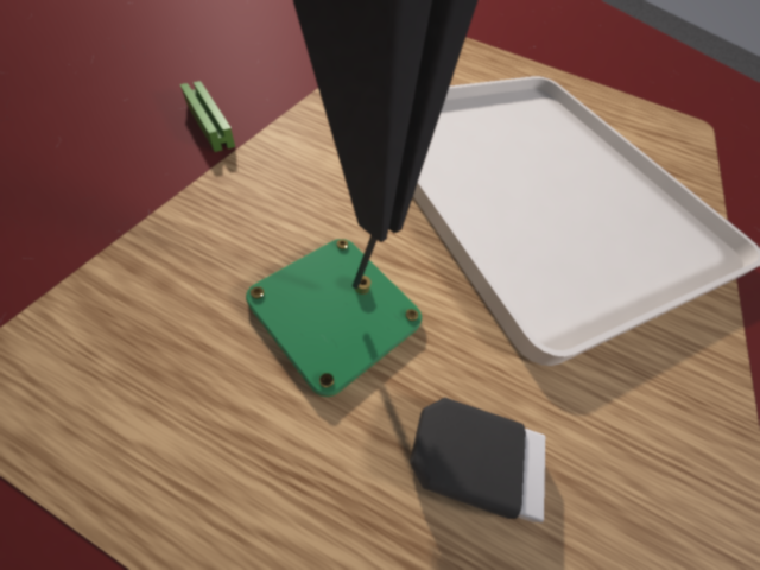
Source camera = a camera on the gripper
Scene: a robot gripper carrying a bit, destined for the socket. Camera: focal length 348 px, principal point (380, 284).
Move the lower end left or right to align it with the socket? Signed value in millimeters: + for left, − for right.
-2.9
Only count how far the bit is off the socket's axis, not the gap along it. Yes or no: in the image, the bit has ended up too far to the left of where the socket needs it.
Yes
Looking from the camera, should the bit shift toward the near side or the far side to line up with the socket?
Far side
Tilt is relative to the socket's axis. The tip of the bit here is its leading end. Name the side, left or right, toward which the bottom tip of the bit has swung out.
left
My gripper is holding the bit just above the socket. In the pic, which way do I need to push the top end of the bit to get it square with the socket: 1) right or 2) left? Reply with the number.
2
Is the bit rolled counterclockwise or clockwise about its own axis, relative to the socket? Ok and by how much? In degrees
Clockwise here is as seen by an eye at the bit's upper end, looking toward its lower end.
Unclear from this view: probably between 26 degrees clockwise and 20 degrees counterclockwise. I'd look again from closer, or from another side.
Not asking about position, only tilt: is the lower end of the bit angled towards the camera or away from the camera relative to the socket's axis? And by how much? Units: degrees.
5 degrees towards
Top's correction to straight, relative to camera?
5° toward the camera.
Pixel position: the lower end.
(355, 286)
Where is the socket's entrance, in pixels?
(363, 281)
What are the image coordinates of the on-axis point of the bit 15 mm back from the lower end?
(364, 262)
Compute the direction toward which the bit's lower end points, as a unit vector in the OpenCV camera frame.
[-0.28, 0.59, 0.76]
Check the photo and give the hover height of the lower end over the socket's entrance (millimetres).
4.5
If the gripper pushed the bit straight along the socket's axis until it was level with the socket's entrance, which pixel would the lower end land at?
(354, 292)
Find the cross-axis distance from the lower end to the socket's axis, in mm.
6.4
